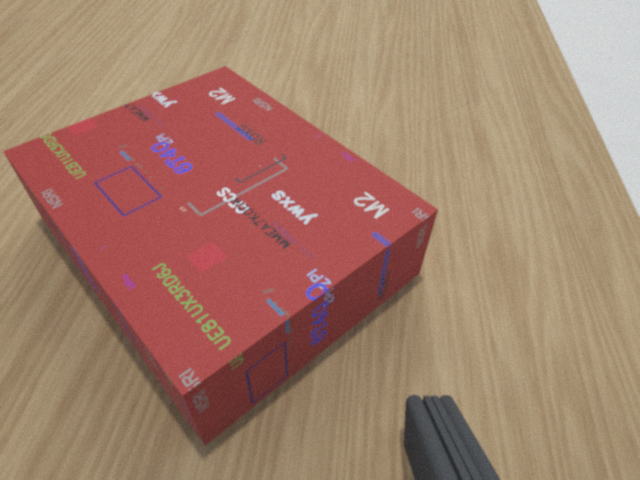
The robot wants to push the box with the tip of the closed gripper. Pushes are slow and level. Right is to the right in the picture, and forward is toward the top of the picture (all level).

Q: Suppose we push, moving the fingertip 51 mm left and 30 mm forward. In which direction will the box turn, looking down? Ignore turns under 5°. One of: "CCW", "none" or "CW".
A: CW

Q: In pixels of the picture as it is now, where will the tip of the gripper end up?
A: [228, 312]

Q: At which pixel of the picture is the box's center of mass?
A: [217, 214]

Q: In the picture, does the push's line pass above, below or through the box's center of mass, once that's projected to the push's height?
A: Below it

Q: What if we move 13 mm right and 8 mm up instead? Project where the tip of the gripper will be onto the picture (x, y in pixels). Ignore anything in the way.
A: [493, 409]

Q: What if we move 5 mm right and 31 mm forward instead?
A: [430, 313]
